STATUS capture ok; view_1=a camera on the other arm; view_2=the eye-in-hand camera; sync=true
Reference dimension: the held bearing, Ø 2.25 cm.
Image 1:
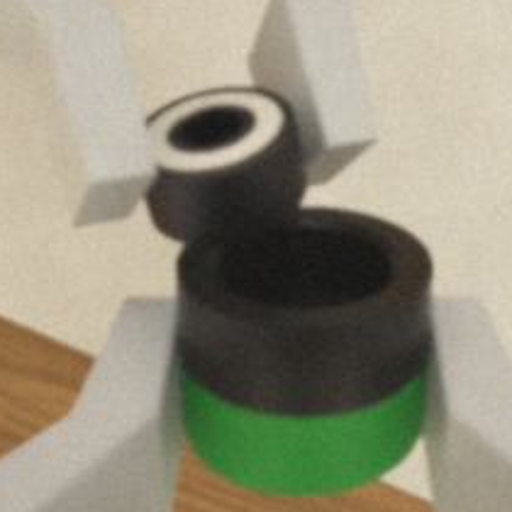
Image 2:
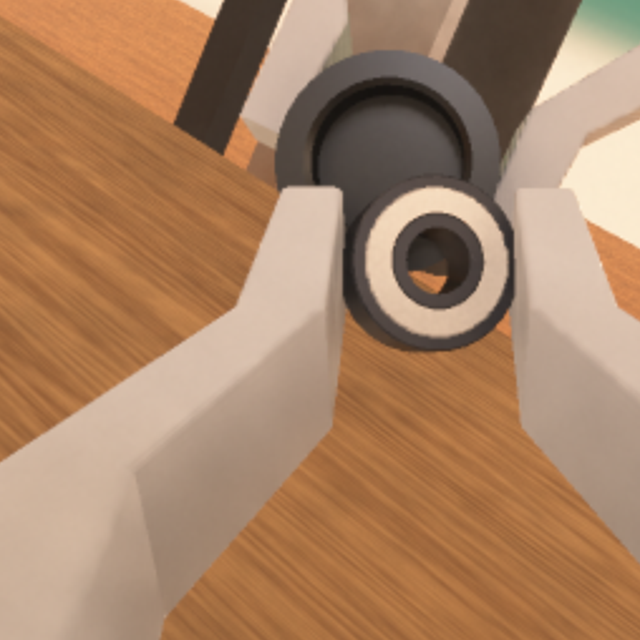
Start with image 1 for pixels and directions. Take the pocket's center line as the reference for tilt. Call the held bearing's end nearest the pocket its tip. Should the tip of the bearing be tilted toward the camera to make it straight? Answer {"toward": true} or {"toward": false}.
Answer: {"toward": true}
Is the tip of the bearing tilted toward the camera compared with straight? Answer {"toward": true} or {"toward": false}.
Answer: {"toward": false}
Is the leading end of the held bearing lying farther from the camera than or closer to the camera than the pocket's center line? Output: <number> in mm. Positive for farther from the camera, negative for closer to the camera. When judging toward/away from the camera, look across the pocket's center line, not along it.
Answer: 13
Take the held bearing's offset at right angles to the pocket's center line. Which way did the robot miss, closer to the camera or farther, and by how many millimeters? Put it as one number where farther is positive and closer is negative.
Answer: +13 mm
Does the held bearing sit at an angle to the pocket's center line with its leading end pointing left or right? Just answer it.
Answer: Right
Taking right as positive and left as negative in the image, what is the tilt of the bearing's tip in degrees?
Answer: 10°
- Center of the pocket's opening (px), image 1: [305, 258]
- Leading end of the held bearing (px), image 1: [228, 194]
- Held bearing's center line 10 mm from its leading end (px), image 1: [213, 134]
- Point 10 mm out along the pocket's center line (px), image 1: [305, 187]
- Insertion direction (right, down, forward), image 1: [-0.02, 0.94, 0.35]
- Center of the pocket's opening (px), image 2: [388, 159]
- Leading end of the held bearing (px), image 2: [418, 268]
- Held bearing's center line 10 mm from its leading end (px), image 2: [436, 261]
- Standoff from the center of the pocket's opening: 4 mm
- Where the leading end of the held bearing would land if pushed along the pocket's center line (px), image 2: [418, 267]
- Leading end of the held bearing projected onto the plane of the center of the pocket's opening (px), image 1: [229, 218]
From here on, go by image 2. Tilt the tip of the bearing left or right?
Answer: Right
